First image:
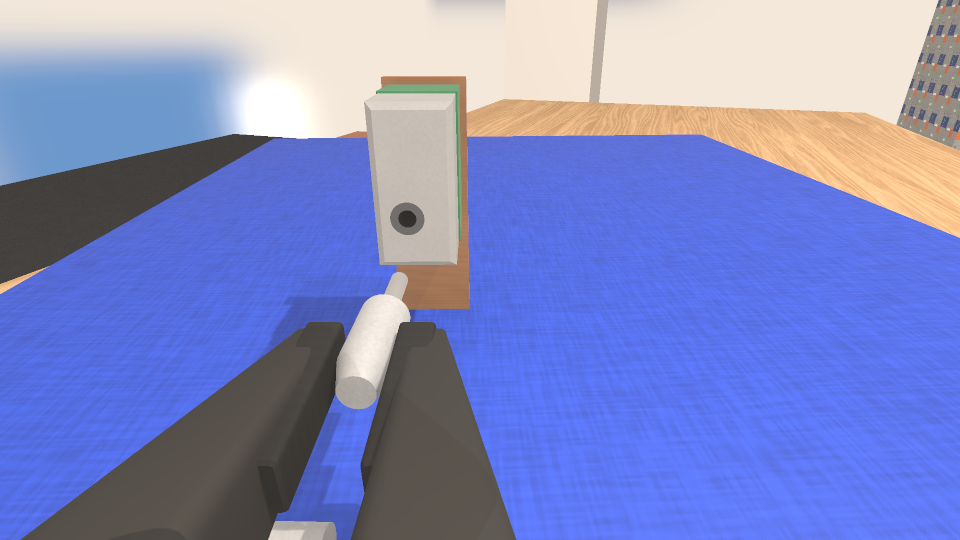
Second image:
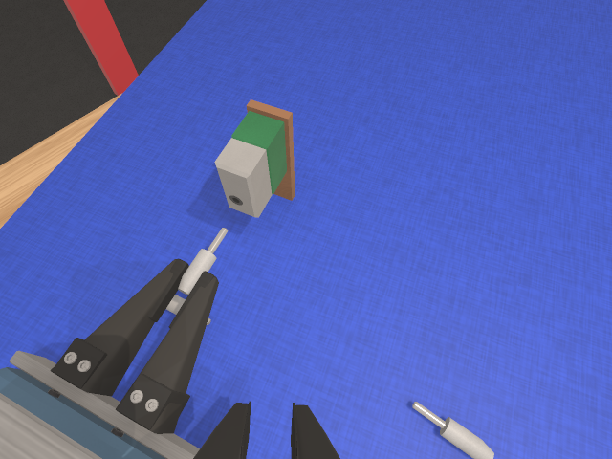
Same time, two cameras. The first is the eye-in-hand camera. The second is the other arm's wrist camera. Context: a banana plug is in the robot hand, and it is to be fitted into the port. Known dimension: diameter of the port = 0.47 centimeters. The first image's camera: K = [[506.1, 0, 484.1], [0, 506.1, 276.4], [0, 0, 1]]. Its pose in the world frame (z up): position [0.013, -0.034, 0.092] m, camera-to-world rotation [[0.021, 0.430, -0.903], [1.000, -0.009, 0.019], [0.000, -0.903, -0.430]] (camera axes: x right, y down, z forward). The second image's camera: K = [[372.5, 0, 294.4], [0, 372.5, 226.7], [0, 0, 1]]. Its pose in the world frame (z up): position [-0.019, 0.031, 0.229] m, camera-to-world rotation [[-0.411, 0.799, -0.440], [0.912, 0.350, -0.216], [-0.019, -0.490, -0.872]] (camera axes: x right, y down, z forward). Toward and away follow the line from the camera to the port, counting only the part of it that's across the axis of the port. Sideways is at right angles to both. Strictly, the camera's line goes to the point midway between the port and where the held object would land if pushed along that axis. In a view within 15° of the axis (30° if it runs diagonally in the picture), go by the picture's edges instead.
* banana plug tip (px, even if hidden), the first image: [400, 278]
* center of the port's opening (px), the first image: [407, 219]
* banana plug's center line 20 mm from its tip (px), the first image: [383, 321]
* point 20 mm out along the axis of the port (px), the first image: [396, 248]
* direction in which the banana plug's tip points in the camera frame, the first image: [0.02, -0.43, 0.90]
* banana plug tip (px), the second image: [225, 228]
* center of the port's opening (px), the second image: [236, 200]
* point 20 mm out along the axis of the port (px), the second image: [218, 228]
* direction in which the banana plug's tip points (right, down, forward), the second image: [0.44, -0.79, 0.43]
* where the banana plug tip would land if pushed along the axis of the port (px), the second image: [237, 208]
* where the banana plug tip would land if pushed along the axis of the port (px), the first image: [407, 254]

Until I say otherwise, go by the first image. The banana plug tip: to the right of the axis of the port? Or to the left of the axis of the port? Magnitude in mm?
right, 2.9 mm

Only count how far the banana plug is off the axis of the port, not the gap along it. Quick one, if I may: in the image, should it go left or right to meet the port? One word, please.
left

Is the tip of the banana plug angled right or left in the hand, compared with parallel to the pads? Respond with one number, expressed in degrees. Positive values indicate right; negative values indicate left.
0.9

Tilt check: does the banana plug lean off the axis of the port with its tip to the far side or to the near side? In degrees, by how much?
near side, 0.7 degrees

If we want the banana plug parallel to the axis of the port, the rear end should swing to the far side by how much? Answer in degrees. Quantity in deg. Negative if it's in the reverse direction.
-0.7

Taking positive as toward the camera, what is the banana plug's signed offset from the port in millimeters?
-9.3 mm

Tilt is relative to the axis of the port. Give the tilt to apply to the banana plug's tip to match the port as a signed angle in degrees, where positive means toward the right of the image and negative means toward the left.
-1.8°

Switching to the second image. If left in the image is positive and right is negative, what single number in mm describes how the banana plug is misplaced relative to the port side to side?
-3.5 mm
